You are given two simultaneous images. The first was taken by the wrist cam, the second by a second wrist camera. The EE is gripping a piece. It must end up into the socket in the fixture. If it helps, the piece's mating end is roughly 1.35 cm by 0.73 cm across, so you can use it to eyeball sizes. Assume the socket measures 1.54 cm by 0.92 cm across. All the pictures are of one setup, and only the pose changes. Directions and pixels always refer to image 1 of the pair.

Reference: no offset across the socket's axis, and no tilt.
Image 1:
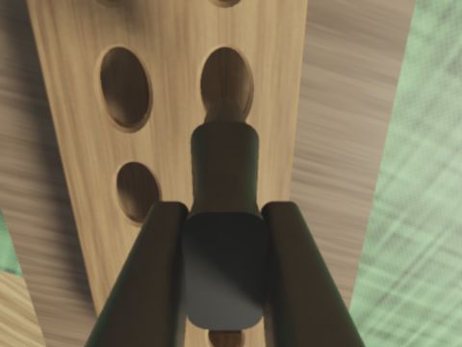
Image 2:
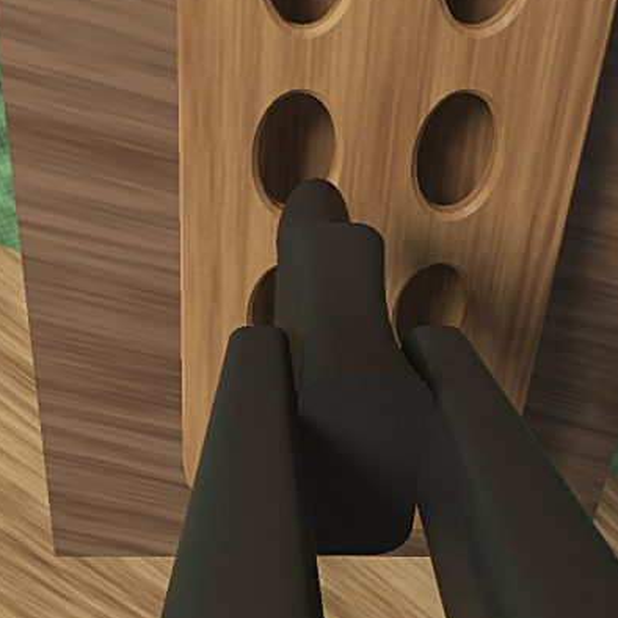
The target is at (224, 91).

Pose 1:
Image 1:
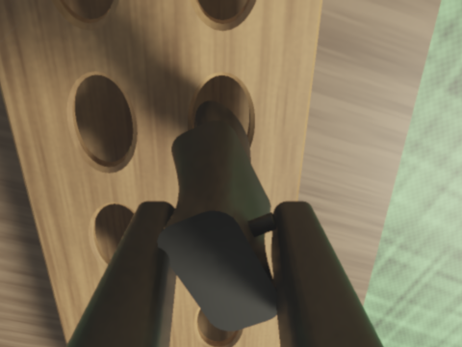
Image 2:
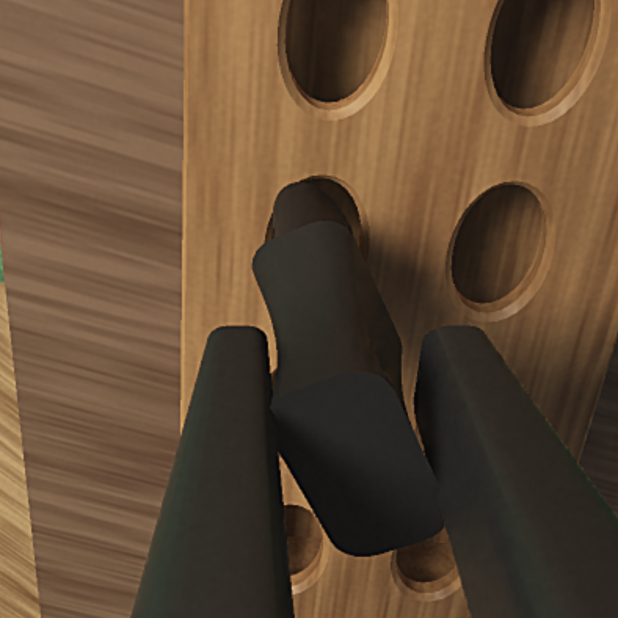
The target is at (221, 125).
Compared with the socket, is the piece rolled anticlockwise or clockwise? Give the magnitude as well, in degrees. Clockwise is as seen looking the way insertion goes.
26° anticlockwise

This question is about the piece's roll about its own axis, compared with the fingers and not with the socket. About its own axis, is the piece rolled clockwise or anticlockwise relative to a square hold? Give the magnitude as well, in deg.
25° anticlockwise

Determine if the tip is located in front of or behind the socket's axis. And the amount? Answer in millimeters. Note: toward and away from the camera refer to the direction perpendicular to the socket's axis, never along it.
1.8 mm behind

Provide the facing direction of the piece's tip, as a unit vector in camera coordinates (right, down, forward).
[0.00, -0.67, 0.74]

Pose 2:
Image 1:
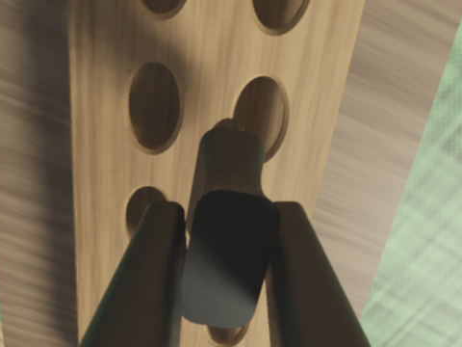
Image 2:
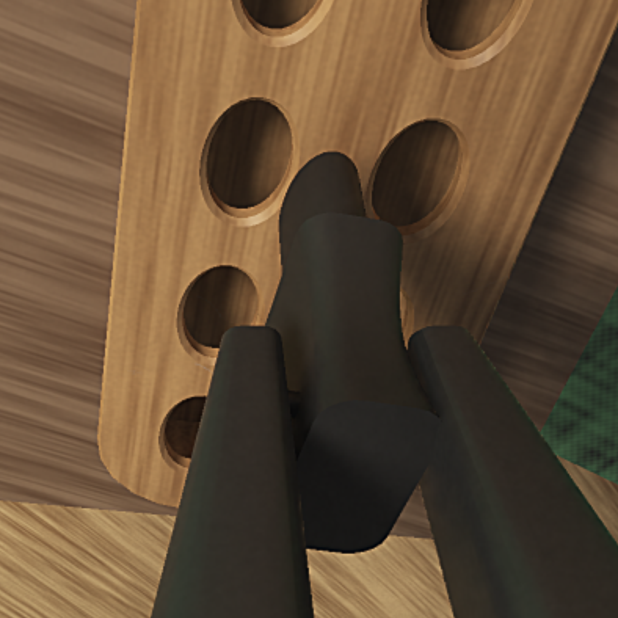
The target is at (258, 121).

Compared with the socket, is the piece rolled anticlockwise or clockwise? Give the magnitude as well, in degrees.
4° clockwise

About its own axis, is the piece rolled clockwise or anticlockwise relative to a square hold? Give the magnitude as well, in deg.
11° clockwise

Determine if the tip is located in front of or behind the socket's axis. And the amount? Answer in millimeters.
1.5 mm behind

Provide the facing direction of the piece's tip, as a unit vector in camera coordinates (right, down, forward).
[-0.02, -0.55, 0.84]

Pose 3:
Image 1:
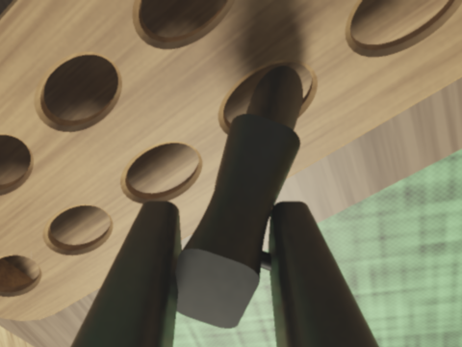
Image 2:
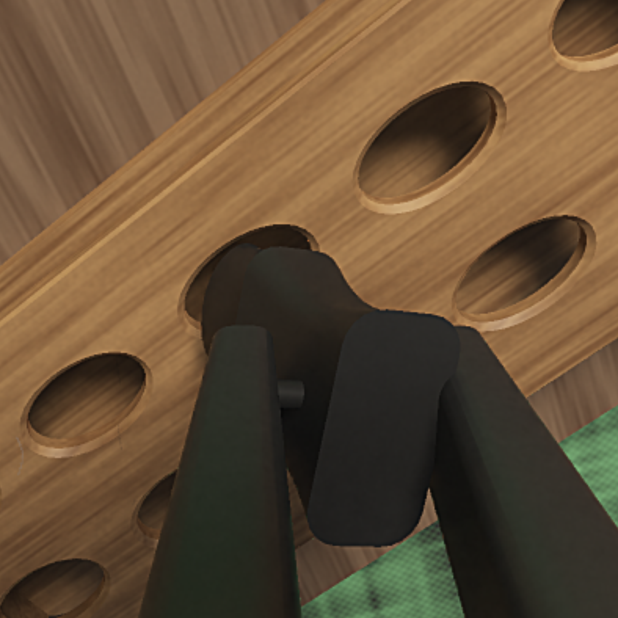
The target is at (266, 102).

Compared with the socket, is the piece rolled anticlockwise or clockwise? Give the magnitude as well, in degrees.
38° anticlockwise

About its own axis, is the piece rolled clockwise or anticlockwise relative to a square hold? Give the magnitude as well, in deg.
10° clockwise

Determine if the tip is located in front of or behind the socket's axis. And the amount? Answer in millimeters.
1.3 mm in front

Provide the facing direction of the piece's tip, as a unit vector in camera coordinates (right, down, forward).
[0.28, -0.83, 0.48]
